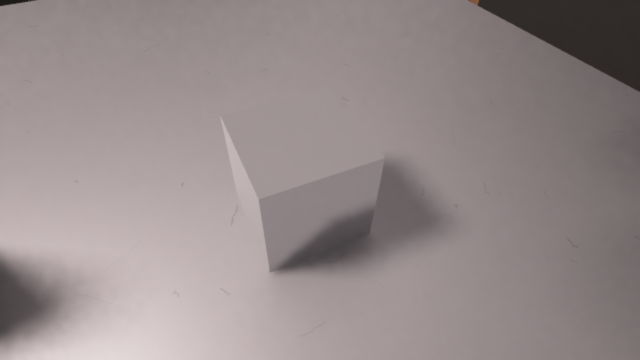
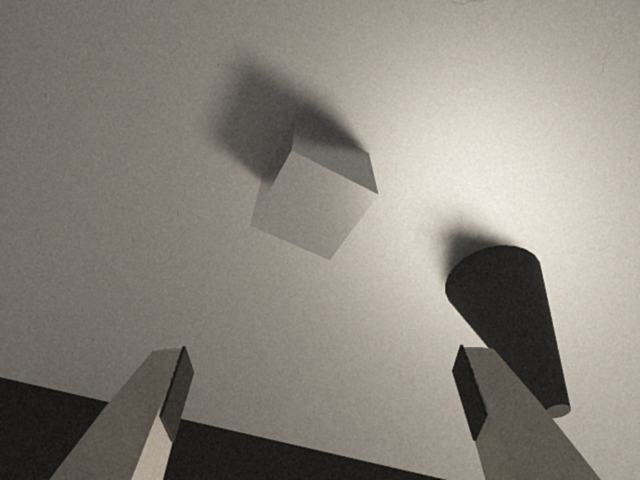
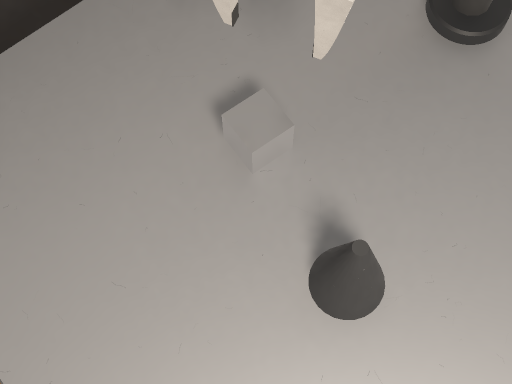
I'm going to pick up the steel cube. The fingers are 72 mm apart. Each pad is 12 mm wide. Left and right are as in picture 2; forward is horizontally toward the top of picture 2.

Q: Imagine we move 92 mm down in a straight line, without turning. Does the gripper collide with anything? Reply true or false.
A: false
